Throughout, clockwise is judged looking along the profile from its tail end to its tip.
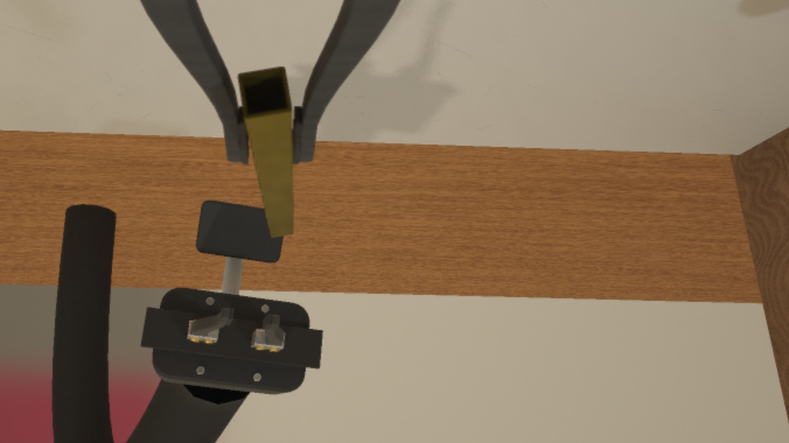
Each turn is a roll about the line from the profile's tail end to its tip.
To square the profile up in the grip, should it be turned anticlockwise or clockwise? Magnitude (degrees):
clockwise, 9 degrees
